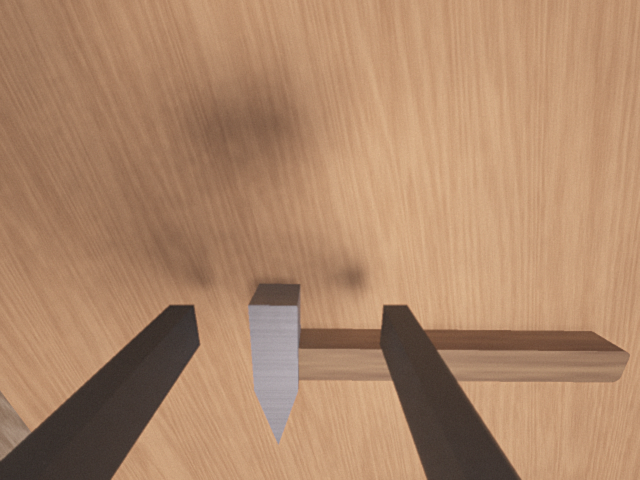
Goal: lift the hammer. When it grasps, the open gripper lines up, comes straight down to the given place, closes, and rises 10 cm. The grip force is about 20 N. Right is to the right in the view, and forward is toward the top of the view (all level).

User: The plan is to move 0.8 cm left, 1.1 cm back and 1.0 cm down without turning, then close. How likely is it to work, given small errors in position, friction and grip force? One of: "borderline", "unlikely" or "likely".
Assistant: unlikely

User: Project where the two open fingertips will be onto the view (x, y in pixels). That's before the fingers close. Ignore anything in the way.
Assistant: [193, 331] and [352, 330]

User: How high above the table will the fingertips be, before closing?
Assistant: 2.4 cm

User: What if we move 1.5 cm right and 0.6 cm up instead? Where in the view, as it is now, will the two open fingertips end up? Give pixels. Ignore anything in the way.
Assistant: [236, 332] and [429, 332]
